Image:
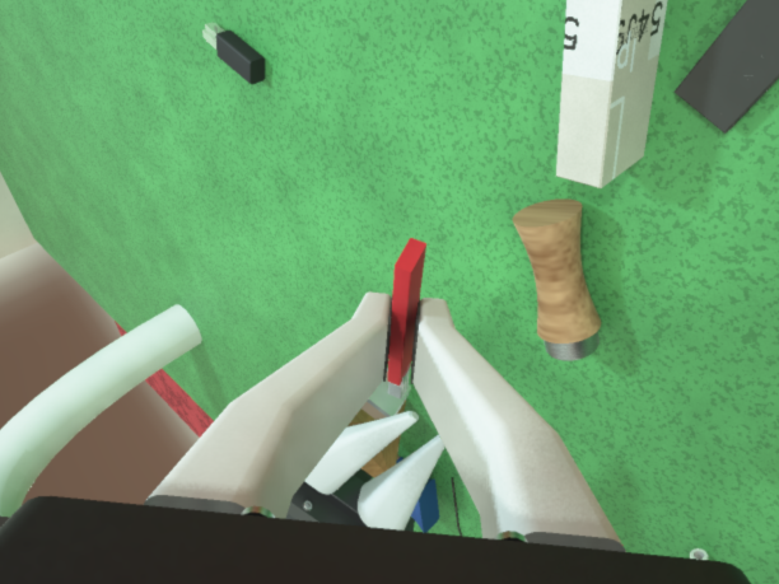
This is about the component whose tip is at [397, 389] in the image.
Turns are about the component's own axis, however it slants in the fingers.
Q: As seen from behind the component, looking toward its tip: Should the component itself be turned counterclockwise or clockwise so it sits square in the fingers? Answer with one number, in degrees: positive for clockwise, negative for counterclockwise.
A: -19
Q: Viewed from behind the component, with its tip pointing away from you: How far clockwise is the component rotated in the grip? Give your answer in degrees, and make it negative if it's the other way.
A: 19
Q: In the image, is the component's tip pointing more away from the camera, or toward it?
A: away
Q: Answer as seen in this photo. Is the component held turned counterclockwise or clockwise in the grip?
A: clockwise
